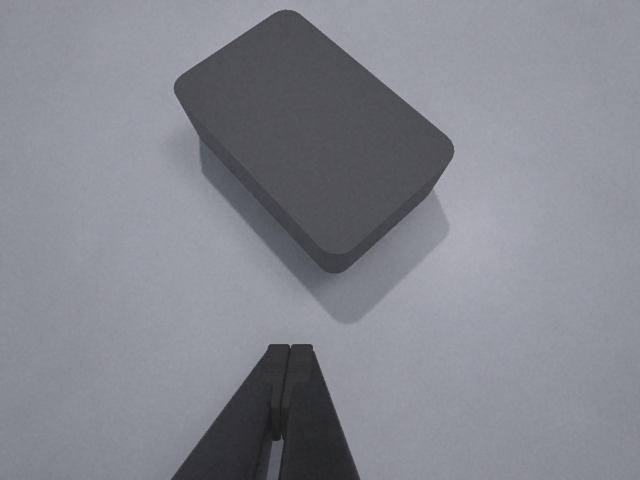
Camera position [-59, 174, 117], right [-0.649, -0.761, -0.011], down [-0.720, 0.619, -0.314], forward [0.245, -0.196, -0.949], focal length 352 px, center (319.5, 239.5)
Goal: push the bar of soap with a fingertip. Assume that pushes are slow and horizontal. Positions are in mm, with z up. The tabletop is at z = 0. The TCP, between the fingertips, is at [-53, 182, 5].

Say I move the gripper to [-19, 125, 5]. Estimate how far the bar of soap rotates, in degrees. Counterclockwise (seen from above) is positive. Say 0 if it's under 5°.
25

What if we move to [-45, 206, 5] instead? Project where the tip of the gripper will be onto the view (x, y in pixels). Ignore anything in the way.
[208, 393]
